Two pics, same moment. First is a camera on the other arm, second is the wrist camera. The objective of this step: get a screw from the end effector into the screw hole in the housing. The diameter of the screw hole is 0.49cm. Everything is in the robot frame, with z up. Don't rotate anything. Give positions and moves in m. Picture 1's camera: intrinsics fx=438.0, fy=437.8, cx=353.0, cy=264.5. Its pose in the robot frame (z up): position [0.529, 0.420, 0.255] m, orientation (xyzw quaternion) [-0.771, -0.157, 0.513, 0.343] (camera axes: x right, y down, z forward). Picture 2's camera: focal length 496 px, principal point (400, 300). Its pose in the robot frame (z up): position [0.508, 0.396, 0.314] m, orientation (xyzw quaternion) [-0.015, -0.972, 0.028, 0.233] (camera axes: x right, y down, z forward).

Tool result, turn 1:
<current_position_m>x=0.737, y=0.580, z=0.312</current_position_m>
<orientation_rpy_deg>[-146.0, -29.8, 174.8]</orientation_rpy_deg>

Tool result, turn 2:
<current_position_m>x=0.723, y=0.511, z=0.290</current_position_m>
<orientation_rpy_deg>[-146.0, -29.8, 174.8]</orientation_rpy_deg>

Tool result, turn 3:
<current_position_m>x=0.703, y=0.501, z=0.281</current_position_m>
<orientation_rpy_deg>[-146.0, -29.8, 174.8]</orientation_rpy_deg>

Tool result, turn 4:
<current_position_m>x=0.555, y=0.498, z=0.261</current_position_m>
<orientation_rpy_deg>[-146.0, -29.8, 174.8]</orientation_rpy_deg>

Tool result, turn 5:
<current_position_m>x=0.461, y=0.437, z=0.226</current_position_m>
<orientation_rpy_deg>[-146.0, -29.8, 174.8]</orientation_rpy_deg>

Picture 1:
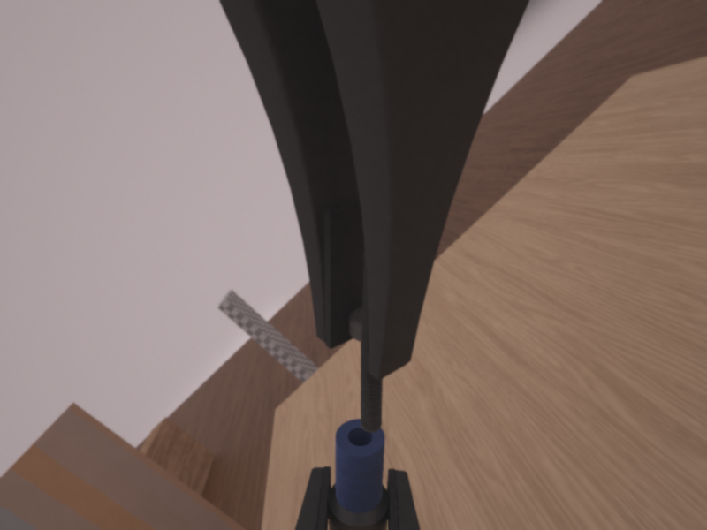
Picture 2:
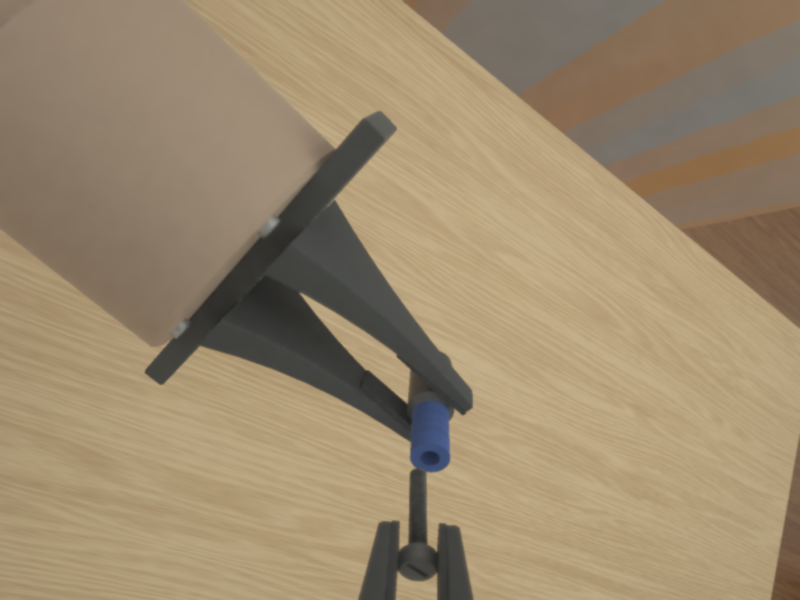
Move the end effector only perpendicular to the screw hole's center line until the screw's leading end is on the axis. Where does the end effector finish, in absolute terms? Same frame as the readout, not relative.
x=0.459, y=0.437, z=0.227
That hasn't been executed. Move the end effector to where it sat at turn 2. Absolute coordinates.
x=0.723, y=0.511, z=0.290
